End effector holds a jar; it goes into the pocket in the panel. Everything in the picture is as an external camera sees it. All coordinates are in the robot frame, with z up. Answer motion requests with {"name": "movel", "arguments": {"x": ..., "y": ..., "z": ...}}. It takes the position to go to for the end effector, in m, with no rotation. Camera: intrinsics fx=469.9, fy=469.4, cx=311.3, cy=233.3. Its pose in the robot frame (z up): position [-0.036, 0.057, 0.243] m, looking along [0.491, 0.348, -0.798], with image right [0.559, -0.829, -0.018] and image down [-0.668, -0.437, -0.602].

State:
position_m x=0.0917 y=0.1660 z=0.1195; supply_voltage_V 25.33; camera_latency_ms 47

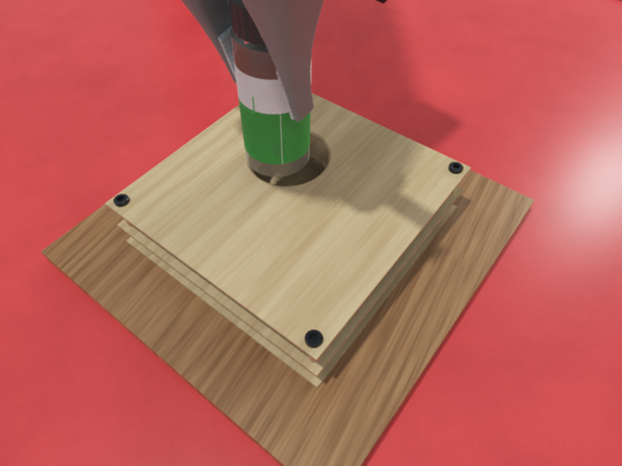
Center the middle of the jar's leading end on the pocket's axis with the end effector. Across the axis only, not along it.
{"name": "movel", "arguments": {"x": 0.0987, "y": 0.1648, "z": 0.1195}}
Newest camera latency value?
47 ms
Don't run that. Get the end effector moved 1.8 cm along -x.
{"name": "movel", "arguments": {"x": 0.0737, "y": 0.1660, "z": 0.1195}}
